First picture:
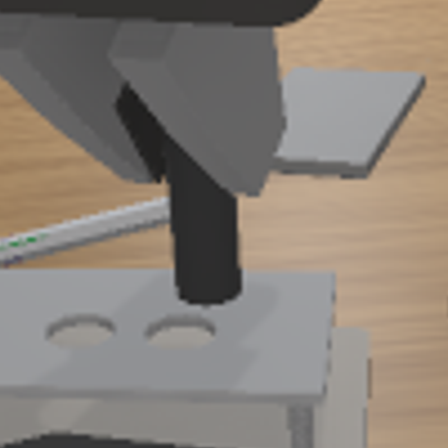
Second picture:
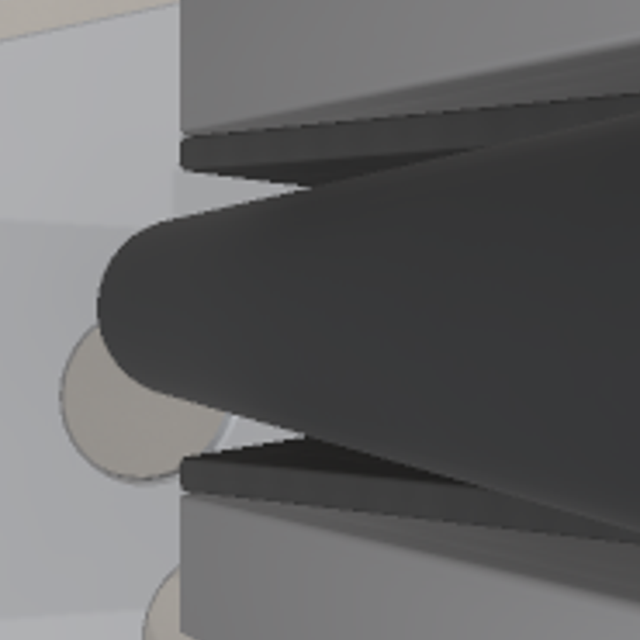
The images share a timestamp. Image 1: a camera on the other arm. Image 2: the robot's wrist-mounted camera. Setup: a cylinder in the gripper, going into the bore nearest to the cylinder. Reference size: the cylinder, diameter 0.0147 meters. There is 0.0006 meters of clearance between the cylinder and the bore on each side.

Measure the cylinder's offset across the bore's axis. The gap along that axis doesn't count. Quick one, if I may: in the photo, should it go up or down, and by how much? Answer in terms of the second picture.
Down, 8 mm
